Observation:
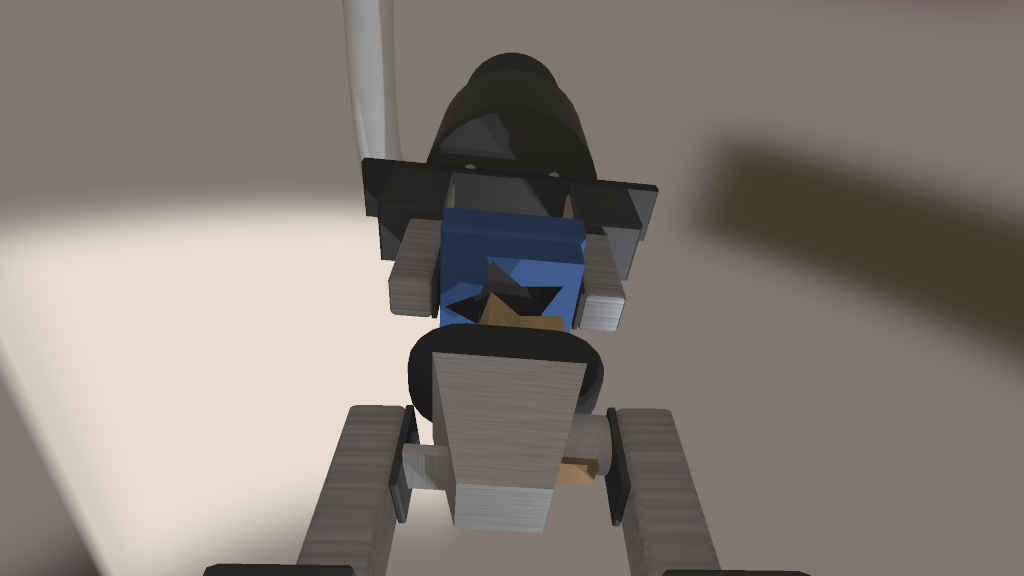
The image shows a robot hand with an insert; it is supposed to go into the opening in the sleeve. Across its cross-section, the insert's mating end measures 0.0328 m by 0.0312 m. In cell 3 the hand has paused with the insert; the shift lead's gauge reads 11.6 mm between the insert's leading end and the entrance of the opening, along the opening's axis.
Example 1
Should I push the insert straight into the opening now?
Yes. It's lined up and straight, so guide it straight in.
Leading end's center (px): (506, 339)
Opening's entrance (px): (507, 311)
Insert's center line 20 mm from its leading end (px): (504, 396)
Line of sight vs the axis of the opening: 39.6 deg
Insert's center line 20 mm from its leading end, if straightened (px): (504, 396)
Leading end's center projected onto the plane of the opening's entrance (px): (506, 311)
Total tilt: 0.0 deg
